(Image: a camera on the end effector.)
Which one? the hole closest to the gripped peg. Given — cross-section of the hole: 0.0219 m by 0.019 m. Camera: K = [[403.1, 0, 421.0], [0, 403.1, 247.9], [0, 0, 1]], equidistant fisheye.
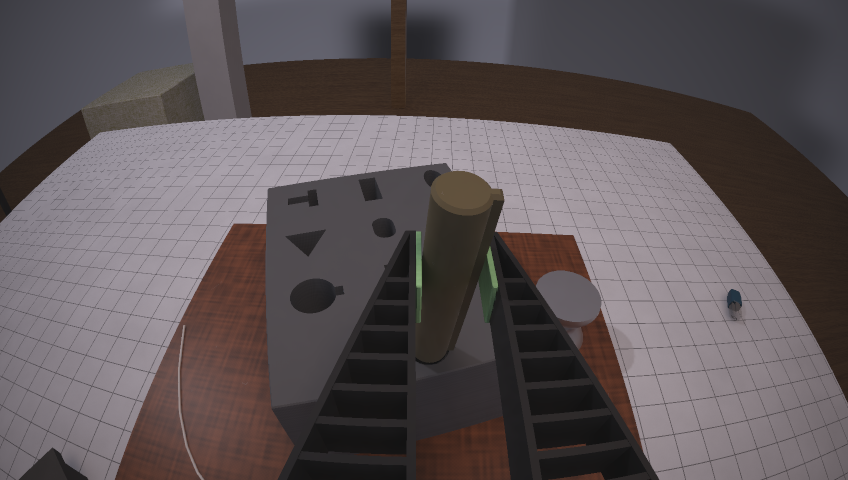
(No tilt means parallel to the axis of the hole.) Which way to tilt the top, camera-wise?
Away from the camera.
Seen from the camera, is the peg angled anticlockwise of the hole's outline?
No
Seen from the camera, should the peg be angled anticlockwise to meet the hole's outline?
Yes
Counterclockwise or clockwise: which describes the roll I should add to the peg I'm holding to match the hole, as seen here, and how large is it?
Counterclockwise, 16°.
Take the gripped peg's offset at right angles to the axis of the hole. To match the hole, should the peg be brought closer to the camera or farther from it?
Farther
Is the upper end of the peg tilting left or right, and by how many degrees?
Right, 4 degrees
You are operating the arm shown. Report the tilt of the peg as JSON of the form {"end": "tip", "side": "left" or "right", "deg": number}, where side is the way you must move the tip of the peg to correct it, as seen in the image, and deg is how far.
{"end": "tip", "side": "right", "deg": 4}
